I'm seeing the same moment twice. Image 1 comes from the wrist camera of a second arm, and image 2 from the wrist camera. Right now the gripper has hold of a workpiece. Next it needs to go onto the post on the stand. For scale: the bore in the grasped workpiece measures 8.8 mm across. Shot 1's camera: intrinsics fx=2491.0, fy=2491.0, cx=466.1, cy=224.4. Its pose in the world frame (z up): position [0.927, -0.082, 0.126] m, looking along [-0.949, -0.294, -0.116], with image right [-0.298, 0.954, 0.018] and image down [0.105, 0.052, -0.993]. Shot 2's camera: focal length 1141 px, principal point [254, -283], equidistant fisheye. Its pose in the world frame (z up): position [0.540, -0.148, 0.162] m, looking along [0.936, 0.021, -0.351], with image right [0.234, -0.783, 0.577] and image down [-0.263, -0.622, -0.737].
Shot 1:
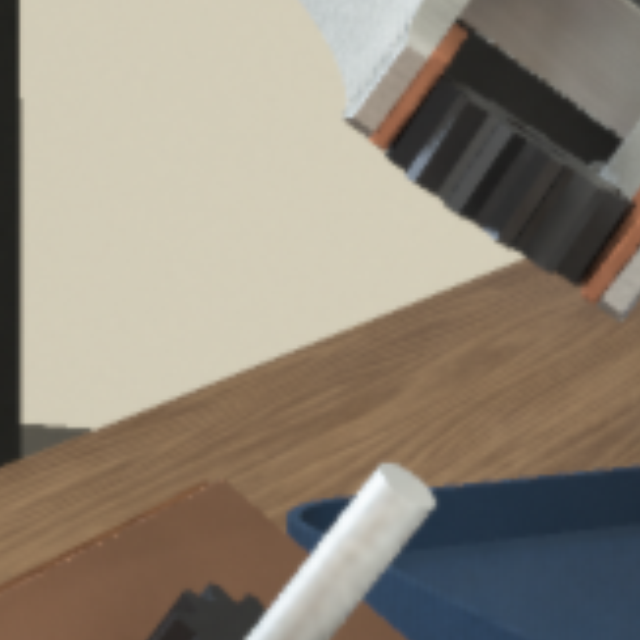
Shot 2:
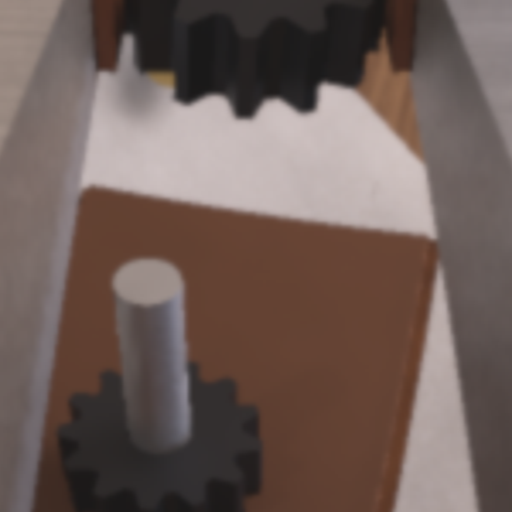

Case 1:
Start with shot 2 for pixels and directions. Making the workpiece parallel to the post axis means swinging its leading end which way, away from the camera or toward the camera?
toward

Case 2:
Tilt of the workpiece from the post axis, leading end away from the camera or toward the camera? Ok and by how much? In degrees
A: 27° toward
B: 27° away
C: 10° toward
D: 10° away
D

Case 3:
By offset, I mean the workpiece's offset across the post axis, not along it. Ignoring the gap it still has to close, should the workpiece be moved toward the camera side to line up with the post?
Yes

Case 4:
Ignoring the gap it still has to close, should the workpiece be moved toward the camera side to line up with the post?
Yes
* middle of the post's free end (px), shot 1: [407, 485]
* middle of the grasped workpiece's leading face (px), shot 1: [483, 218]
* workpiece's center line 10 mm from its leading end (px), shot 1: [530, 147]
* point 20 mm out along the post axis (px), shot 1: [501, 363]
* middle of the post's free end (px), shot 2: [147, 281]
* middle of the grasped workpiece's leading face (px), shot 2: [252, 29]
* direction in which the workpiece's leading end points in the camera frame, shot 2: [-0.05, 0.90, 0.43]
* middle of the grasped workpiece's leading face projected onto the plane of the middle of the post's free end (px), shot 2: [252, 258]
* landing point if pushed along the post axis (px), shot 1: [316, 437]
